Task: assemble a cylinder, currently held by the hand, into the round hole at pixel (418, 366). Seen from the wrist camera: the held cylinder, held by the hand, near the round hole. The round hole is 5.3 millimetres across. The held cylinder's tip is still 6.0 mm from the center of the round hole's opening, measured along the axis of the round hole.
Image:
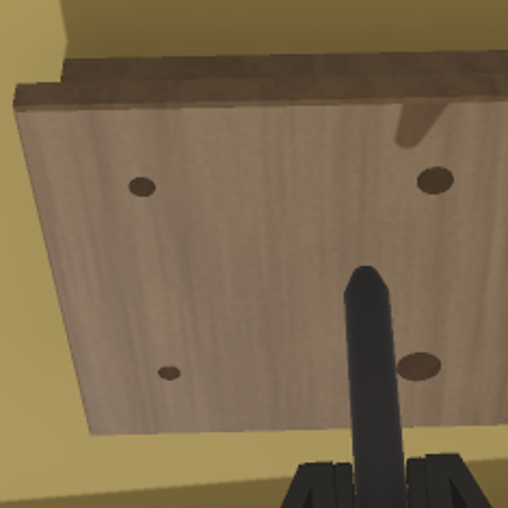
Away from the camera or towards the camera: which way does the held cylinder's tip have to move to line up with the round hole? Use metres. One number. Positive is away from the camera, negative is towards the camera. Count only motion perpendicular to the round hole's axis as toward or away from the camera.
0.0227
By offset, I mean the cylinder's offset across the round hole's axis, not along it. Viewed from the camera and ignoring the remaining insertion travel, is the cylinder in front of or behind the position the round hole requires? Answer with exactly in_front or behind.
in_front
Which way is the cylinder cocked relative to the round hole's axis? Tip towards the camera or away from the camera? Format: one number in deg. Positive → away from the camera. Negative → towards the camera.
0
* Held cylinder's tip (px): [365, 274]
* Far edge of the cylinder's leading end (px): [366, 283]
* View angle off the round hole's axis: 51°
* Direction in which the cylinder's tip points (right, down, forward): [-0.03, -0.77, 0.64]
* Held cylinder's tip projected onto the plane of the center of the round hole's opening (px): [362, 232]
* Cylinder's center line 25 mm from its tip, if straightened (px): [380, 481]
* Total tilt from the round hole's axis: 0°
